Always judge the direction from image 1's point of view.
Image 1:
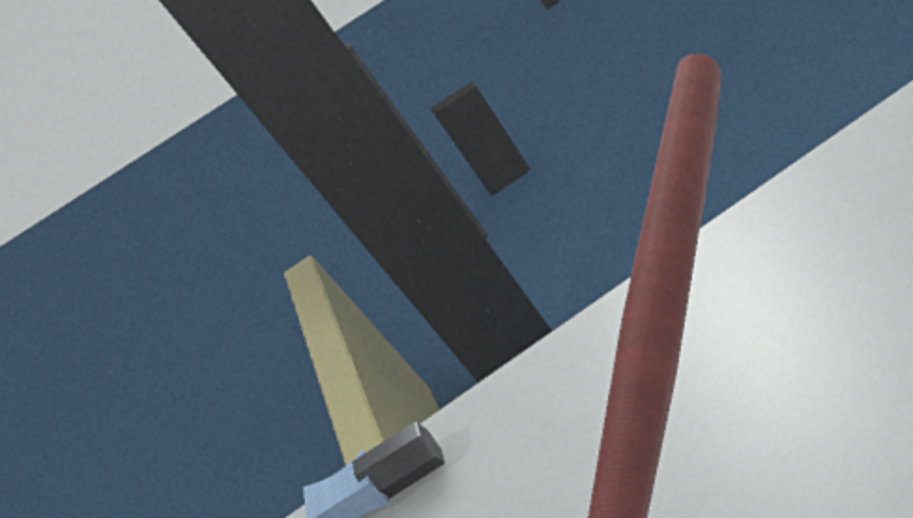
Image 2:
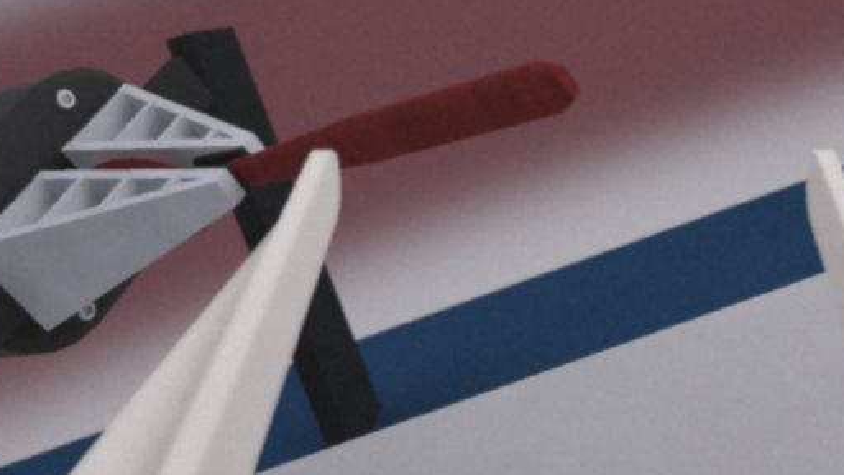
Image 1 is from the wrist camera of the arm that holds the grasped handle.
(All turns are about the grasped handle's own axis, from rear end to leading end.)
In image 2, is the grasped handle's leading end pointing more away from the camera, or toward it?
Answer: toward
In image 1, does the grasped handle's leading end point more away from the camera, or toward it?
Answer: away
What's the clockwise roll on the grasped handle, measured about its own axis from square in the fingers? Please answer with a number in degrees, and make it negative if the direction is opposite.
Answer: 5
